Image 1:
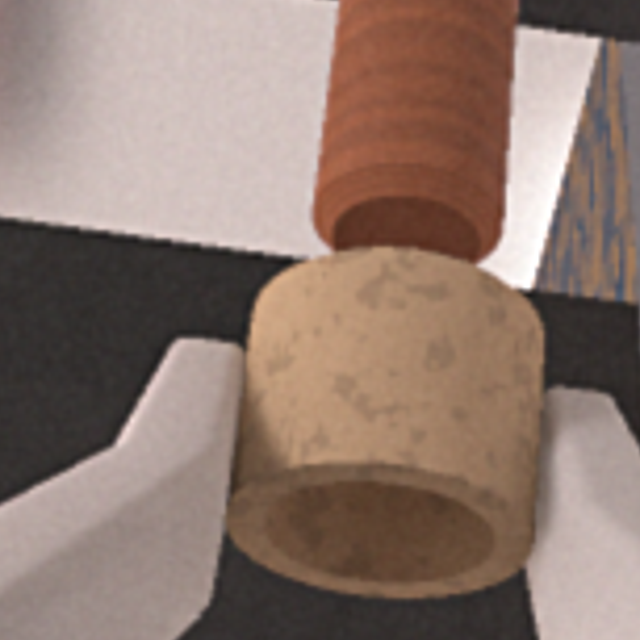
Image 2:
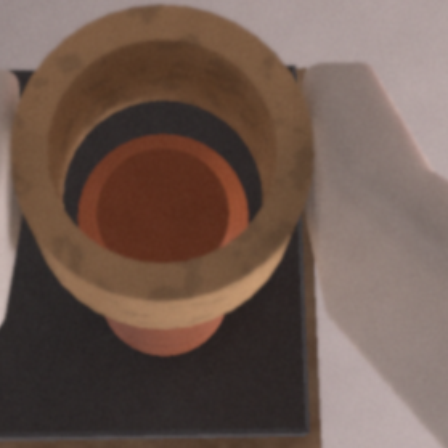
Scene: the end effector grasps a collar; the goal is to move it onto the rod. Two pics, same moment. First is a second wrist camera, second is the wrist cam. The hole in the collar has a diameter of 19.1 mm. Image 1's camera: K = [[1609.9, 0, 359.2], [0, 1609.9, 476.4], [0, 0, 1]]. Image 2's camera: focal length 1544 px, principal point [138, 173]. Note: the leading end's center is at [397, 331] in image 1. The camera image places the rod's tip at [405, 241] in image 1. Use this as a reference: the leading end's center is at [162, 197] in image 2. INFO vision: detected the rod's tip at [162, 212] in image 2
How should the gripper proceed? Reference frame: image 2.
It's lined up and straight, so push it straight on.
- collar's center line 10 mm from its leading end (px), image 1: [388, 431]
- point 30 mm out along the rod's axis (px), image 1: [377, 543]
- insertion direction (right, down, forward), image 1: [0.09, -0.89, 0.46]
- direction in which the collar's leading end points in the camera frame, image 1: [0.09, -0.88, 0.46]
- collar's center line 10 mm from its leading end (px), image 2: [162, 174]
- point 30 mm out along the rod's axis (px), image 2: [161, 142]
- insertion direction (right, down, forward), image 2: [0.02, 0.22, 0.98]
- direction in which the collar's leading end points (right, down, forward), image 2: [0.02, 0.21, 0.98]
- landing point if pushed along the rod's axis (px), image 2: [163, 216]
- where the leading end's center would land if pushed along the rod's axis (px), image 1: [406, 239]

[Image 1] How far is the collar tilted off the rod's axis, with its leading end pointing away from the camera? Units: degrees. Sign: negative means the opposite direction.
0
